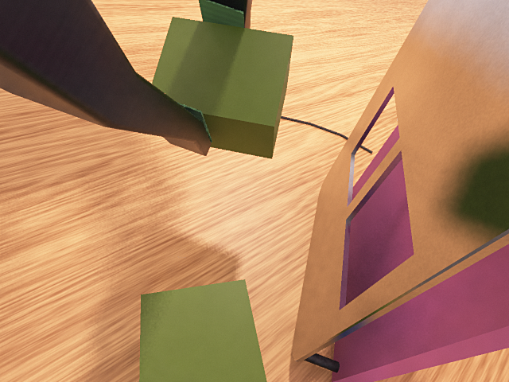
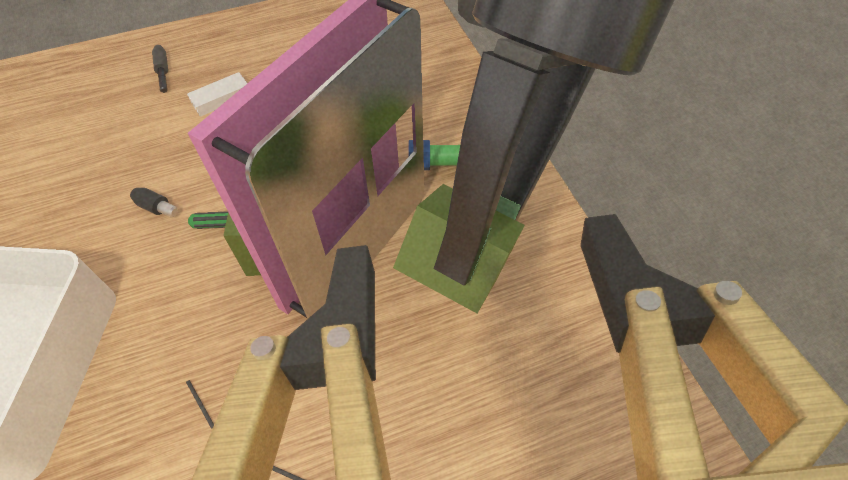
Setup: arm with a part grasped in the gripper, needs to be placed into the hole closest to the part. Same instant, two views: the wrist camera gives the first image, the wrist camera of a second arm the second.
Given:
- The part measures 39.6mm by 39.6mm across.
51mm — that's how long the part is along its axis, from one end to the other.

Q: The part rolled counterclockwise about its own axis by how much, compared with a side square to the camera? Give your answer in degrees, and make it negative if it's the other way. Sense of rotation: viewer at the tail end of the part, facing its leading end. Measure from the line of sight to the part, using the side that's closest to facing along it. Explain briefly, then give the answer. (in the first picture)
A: Across its leading end, its midline runs from (273, 145) to (289, 66)
Square to the camera, that would run from (273, 147) to (290, 57)
So it's rolled about 28° counterclockwise
Answer: 28

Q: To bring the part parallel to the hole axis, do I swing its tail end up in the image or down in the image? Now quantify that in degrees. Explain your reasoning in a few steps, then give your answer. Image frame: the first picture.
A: Leading end at (281, 104)
50 mm back along its center line: (177, 86)
If it were straight, that would be at (179, 69)
The difference has a component of 17.2 px down in the image
At about 2.25 px/mm, that's 17.2 / 2.25 = 7.6 mm
Its tail end leans asin(7.6 / 50) = 9° that way, so its leading end points up in the image
Answer: up, 9 degrees

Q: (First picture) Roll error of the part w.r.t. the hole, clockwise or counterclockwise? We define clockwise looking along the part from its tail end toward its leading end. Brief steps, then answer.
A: Across its leading end, its midline runs from (273, 145) to (289, 66)
Matched to the hole, that would run from (275, 129) to (286, 85)
So it's rolled about 32° clockwise
Answer: clockwise

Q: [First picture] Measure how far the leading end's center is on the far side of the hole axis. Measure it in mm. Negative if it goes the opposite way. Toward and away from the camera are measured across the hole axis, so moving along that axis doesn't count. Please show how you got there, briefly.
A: The first picture: leading end at (281, 104), hole at (369, 147)
The second picture: leading end at (418, 224), hole at (343, 207)
Let g be the gap along the axis, d the offset away from the first picture's camera, and s the offset downward in the first picture
s ≈ -5.0 mm
In the first picture it looks 42.6 mm out along the axis: 0.96 g + 0.27 d = 42.6
In the second picture it looks -11.6 mm across the axis (down is positive): 1.0 d - 0.06 s = -11.6
Solving: g = 47.7 mm, d = -11.9 mm
Answer: -11.9

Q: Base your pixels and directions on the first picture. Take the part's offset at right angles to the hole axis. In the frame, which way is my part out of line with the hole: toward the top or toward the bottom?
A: top

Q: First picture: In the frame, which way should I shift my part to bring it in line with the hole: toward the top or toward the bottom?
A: bottom

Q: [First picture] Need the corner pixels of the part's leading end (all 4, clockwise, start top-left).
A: (293, 35), (286, 89), (272, 159), (274, 126)

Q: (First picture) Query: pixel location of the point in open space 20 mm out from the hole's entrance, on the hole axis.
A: (331, 133)

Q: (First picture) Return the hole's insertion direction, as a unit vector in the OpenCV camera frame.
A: [0.94, 0.34, -0.04]

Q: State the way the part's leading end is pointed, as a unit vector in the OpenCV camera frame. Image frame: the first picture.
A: [0.98, 0.20, -0.08]

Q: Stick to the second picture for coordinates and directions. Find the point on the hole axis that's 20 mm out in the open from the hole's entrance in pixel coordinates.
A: (371, 223)

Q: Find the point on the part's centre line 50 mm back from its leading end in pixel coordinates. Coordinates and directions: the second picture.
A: (500, 267)

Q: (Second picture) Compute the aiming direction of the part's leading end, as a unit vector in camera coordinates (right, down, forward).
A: [-0.87, -0.46, 0.16]

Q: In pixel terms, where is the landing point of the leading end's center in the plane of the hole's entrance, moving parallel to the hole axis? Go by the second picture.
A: (349, 188)

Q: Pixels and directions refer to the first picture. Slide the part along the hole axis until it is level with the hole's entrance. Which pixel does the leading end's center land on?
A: (381, 139)
